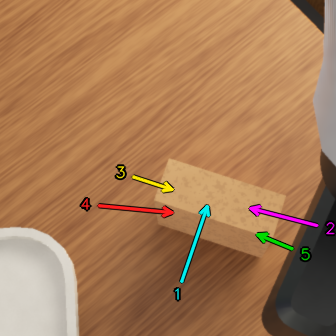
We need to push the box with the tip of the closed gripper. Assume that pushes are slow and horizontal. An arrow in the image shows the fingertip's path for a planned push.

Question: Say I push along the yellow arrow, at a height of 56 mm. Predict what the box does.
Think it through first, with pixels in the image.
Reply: The push goes from (133, 177) to (171, 189).
In the image, it goes mostly right.
The center of mass is at (217, 210). Projected to the push's height, it's at (219, 200).
The push's line passes through the center of mass.
Pushing right, through the center of mass, slides it with almost no turn.
Answer: It slides along with almost no turn.
